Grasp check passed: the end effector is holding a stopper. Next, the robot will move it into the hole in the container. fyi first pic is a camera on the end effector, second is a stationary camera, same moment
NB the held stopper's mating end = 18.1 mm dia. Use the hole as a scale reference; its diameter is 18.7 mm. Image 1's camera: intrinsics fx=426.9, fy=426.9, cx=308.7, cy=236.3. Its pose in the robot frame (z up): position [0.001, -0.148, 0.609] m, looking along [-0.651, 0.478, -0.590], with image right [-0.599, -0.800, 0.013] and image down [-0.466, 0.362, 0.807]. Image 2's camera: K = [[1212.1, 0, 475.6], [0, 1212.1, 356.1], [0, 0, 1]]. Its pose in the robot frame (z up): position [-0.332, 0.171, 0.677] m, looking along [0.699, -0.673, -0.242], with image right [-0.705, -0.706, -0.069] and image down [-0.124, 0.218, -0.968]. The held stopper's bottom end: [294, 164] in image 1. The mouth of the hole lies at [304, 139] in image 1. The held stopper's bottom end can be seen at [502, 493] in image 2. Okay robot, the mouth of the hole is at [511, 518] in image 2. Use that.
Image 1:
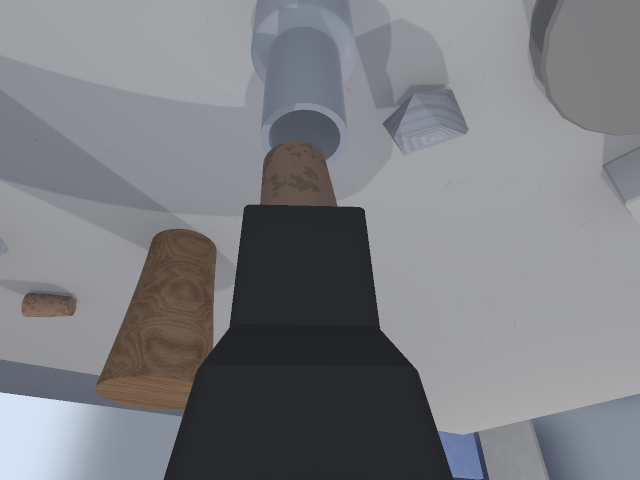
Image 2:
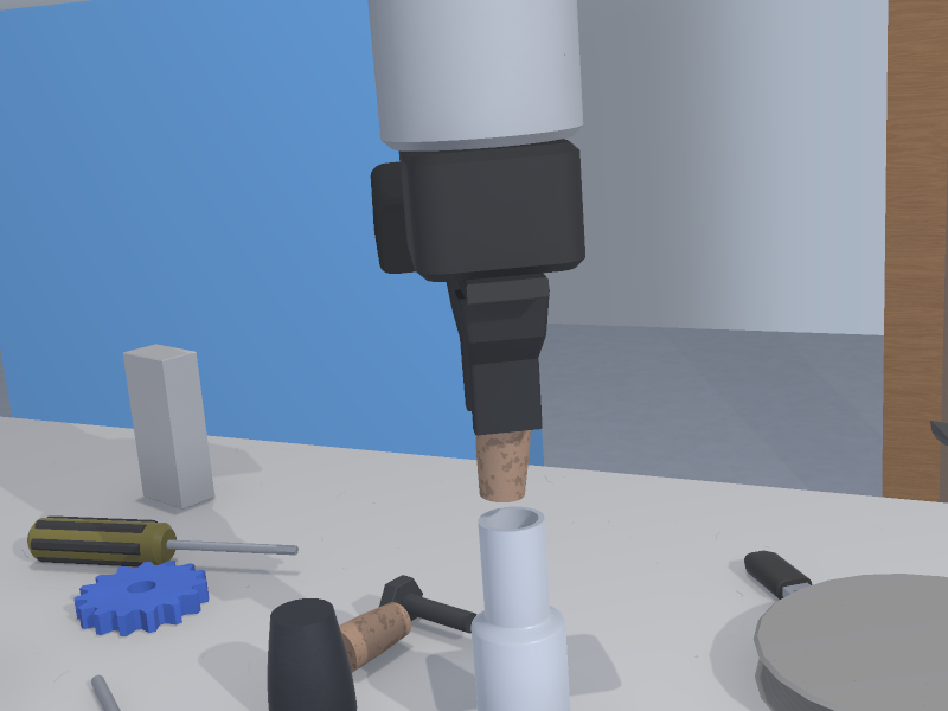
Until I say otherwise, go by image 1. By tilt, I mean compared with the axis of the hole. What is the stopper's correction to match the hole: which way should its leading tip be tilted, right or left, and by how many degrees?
Right, 4 degrees
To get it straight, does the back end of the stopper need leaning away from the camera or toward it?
Toward the camera
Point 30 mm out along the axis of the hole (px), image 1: [305, 231]
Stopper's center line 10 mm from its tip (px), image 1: [297, 195]
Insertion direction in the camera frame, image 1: [-0.01, -0.81, 0.59]
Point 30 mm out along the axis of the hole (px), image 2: [505, 434]
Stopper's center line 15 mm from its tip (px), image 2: [502, 452]
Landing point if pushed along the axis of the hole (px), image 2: [503, 519]
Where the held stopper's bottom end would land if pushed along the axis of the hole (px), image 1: [294, 139]
